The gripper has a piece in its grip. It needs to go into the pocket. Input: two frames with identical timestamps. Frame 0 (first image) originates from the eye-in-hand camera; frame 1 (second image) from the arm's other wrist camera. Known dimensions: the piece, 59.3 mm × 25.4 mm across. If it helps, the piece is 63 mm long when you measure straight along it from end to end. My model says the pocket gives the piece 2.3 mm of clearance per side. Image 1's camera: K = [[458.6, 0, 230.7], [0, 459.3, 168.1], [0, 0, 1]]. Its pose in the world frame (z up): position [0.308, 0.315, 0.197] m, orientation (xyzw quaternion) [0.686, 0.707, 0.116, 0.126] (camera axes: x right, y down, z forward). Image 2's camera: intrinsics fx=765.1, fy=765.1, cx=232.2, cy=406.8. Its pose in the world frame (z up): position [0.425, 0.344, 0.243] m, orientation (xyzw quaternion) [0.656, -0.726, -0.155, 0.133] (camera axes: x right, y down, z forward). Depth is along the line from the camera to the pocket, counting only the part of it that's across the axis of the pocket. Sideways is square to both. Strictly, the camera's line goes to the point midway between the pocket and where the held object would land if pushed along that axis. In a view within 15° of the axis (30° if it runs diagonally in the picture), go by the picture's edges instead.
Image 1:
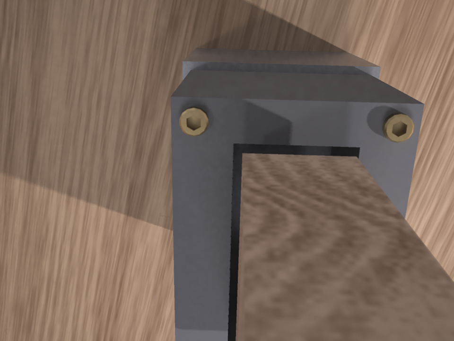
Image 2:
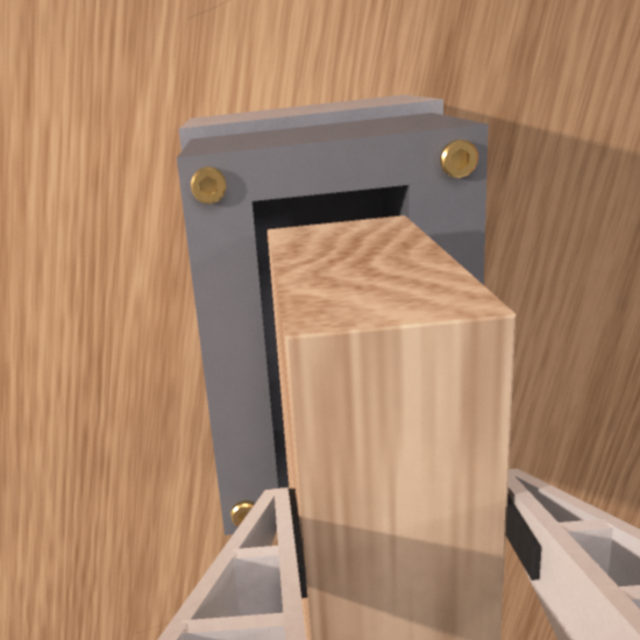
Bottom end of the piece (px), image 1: [290, 270]
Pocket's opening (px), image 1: [287, 263]
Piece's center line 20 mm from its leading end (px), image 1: [300, 323]
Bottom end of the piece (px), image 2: [343, 371]
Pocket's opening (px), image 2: [338, 350]
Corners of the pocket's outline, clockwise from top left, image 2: [251, 201], [408, 184], [412, 478], [278, 490]
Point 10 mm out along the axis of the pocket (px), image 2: [344, 367]
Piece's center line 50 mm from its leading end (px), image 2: [386, 498]
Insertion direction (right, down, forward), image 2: [0.01, -0.40, 0.92]
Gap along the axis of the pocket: 6.6 mm
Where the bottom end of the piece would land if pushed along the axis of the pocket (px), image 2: [339, 359]
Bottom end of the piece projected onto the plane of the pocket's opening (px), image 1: [287, 256]

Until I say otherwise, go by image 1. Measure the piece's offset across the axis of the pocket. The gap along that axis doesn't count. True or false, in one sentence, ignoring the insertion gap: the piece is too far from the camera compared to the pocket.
False, it is not too far from the camera.

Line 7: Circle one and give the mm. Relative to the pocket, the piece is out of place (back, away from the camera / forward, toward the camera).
Forward, toward the camera, 2.1 mm
